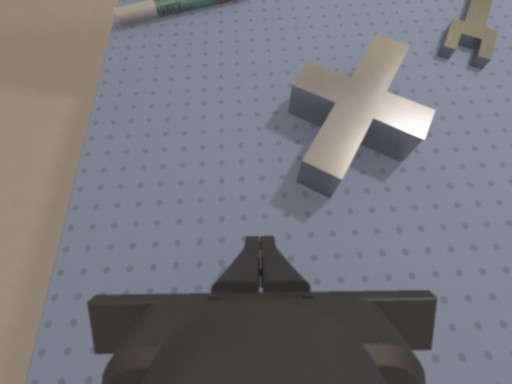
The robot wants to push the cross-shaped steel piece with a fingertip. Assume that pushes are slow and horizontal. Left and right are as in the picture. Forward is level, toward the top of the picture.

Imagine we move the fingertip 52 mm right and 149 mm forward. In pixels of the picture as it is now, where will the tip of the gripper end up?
[320, 72]

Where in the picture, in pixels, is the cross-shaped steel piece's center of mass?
[354, 111]

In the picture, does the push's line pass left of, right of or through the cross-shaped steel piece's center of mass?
Left of it

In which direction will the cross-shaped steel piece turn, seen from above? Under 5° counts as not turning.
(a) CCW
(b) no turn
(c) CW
c
